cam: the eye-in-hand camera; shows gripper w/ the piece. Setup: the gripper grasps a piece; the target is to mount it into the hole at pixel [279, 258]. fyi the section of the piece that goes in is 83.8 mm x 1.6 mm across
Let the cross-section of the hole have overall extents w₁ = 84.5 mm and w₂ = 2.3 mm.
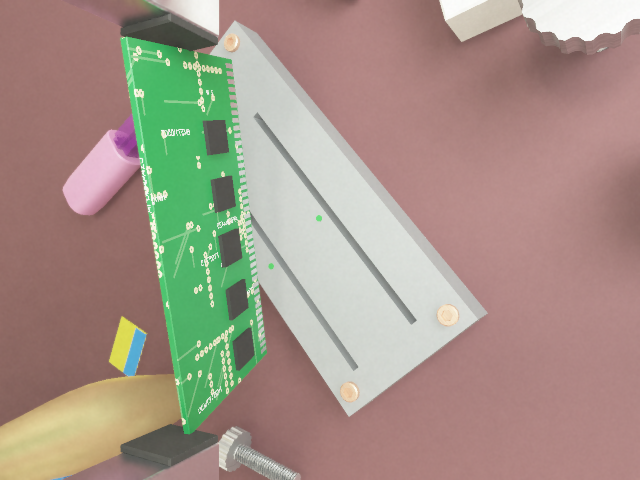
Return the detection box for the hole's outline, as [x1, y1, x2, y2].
[213, 164, 356, 367]
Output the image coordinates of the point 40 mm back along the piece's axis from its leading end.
(166, 248)
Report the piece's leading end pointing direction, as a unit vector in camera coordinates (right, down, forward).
[0.30, -0.22, 0.93]
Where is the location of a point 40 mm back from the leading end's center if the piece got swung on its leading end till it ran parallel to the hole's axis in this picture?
(134, 207)
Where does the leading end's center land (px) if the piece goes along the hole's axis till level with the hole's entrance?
(288, 217)
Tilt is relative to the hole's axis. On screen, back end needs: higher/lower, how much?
Higher, 13°
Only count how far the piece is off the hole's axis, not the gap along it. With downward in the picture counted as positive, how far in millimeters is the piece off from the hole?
-13.1 mm
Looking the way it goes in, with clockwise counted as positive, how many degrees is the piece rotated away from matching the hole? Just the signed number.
+40
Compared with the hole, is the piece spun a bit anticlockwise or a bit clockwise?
clockwise
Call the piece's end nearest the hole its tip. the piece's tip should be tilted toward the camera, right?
yes
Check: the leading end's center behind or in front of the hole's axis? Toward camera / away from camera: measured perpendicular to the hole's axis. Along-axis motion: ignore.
In front
